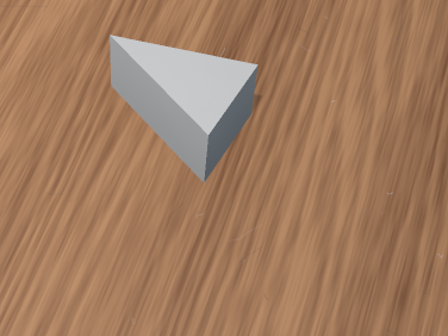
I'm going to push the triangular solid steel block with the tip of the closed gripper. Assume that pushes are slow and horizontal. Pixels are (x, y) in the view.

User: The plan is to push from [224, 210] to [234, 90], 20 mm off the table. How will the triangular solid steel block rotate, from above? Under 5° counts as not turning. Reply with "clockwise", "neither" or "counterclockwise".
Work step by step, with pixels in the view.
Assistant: In the view, it goes mostly up.
The center of mass is at [189, 102].
The push's line passes right of the center of mass.
Pushing up, right of the center of mass, turns it counterclockwise.
Answer: counterclockwise
